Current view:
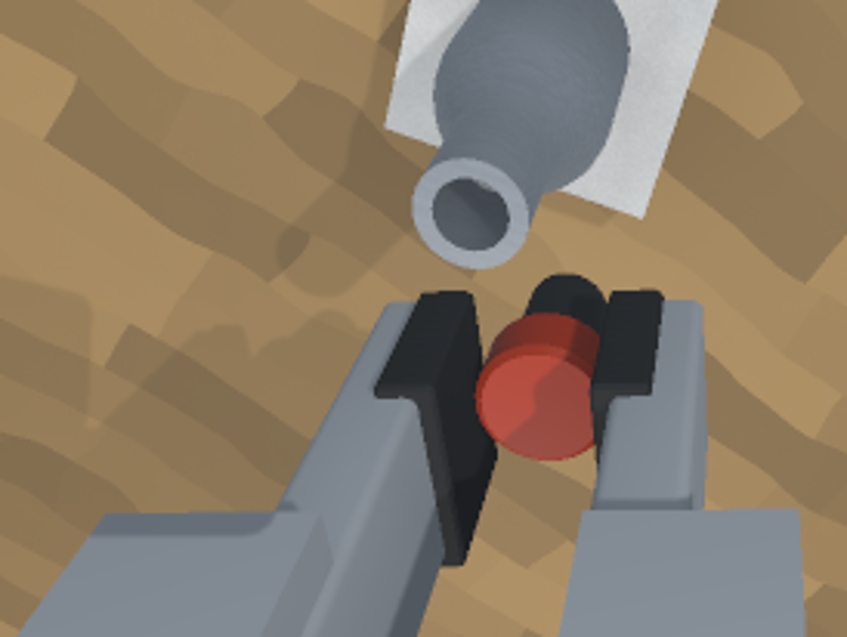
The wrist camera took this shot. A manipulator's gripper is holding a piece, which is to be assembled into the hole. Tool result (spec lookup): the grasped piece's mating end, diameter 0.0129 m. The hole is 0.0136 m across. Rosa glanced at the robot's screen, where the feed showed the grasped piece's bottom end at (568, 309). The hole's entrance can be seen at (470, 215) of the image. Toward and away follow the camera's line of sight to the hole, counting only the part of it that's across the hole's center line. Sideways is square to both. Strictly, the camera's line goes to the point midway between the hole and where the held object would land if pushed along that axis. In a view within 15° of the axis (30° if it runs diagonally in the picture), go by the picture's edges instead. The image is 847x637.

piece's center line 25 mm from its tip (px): (546, 392)
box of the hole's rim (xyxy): [432, 177, 509, 251]
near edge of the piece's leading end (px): (582, 276)
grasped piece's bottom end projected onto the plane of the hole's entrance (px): (594, 214)
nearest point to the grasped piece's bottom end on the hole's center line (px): (425, 310)

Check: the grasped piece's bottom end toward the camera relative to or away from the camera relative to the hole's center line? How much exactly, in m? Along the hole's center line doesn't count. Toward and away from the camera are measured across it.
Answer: toward, 0.0093 m

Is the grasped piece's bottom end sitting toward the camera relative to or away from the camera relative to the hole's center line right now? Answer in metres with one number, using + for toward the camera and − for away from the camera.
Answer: 0.0093

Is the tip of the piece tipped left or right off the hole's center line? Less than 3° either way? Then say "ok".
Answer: ok
